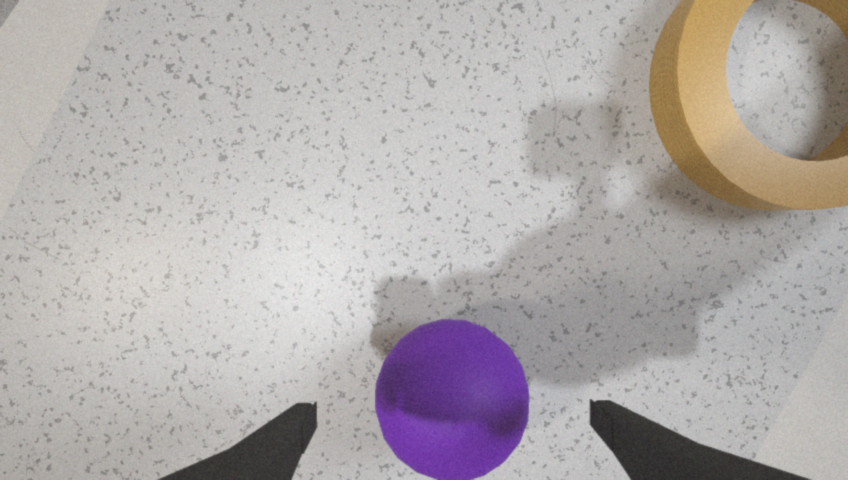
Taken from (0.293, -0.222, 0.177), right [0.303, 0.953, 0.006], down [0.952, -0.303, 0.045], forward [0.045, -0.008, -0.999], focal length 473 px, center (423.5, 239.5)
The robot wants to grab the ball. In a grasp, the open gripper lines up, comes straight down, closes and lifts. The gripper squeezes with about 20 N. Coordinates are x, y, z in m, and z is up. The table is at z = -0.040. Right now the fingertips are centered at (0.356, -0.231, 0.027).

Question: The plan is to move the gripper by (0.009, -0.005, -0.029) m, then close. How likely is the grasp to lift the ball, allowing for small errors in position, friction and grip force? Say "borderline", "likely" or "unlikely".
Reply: likely
